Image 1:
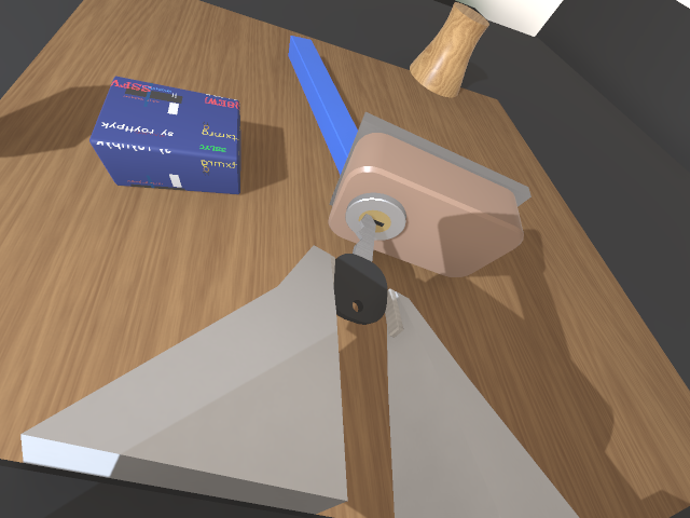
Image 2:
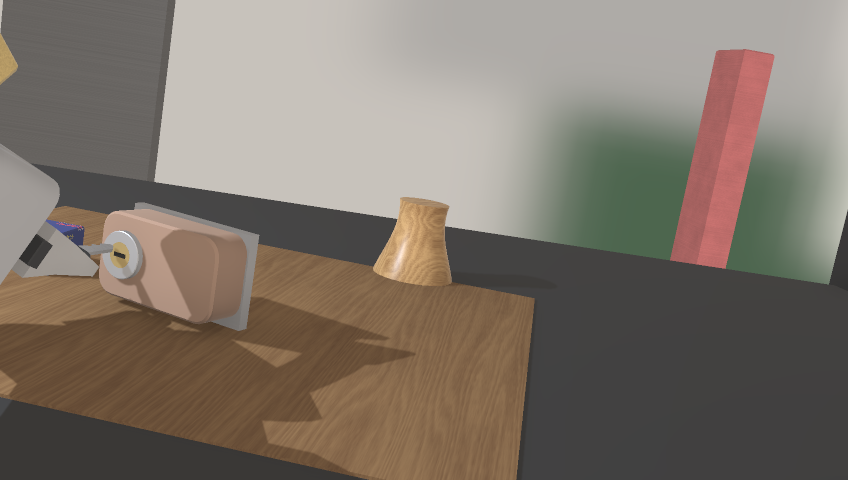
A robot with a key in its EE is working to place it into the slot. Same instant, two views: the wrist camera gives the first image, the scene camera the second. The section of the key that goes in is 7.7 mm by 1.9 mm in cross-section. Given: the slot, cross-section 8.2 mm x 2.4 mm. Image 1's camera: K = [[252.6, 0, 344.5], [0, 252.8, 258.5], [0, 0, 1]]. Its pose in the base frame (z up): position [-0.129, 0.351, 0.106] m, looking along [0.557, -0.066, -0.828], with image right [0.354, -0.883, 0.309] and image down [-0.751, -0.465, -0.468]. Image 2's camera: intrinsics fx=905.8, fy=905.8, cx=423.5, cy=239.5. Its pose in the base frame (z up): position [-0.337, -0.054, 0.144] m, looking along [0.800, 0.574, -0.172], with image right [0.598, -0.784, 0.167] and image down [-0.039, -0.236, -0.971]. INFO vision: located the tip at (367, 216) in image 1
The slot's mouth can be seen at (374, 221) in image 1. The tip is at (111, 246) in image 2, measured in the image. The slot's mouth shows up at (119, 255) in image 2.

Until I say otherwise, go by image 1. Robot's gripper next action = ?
Swing the key's back end 3° left, pivoting on its tip. Roll it 13° counterclockwise, as seen from its back end. Move the key 3.4 mm right and 4.8 mm to the far side. Then guide it straight in.
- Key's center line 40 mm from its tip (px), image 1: (355, 309)
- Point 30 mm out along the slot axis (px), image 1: (363, 283)
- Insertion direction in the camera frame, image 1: [0.20, -0.82, 0.54]
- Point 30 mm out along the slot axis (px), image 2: (73, 260)
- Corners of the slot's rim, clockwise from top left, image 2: (114, 251), (125, 254), (125, 259), (113, 255)
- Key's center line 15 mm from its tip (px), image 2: (90, 249)
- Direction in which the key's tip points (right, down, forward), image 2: [0.41, -0.10, 0.91]
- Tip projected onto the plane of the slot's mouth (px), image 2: (114, 246)
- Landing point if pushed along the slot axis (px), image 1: (368, 212)
